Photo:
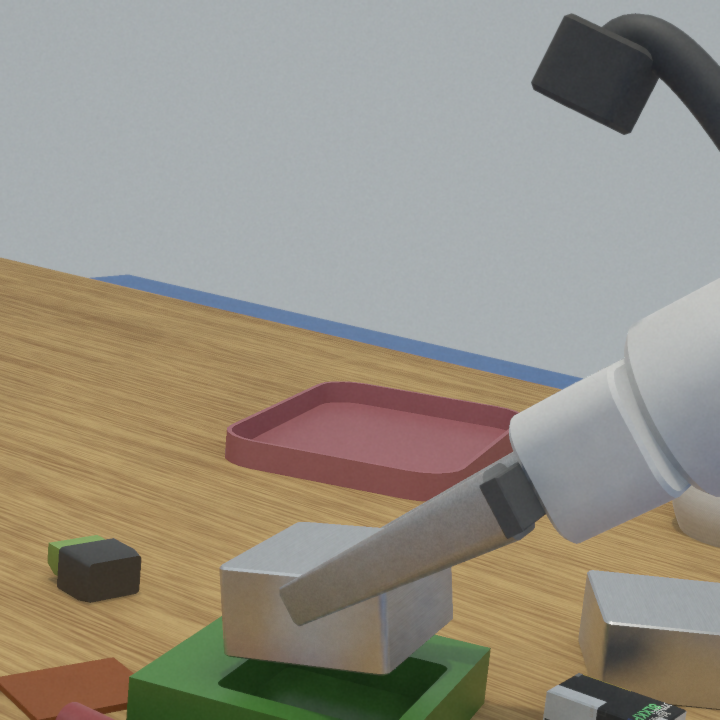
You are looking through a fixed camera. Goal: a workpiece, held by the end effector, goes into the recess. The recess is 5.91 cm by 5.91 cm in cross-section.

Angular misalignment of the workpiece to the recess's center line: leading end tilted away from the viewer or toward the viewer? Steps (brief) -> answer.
If it were straight, the workpiece would be seen about 68° from end-on
It's seen about 71° from end-on
Its top leans 71 - 68 = 3° away from the viewer, so its leading end points toward the viewer
Final answer: Toward

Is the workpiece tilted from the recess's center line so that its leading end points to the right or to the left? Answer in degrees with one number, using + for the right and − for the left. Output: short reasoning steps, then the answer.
Leading end at [341, 637]
20 mm back along its center line: [338, 577]
If it were straight, that would be at [347, 578]
The difference has a component of 8.5 px to the left
At about 3.1 px/mm, that's 8.5 / 3.1 = 2.7 mm
Its top leans asin(2.7 / 20) = 8° that way, so its leading end points to the right
Final answer: 8

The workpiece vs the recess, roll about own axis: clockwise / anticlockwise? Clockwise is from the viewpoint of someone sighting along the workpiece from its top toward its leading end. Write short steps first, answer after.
Across its leading end, its midline runs from [265, 628] to [421, 646]
Matched to the recess, that would run from [263, 629] to [422, 644]
So it's rolled about 2° clockwise
Final answer: Clockwise

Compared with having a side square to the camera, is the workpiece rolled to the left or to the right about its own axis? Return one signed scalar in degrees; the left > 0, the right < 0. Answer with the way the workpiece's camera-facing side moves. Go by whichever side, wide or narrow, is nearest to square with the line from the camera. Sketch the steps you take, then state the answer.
Across its leading end, its midline runs from [265, 628] to [421, 646]
Square to the camera, that would run from [255, 641] to [427, 632]
So it's rolled about 26° to the left
Final answer: 26
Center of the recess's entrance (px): [335, 675]
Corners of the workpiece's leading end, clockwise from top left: [223, 656], [303, 603], [453, 618], [385, 676]
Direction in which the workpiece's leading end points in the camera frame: [0.04, 0.99, 0.16]
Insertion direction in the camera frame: [-0.10, 0.98, 0.20]

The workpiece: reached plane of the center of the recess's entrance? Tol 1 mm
No
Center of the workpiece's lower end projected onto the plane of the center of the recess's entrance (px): [337, 675]
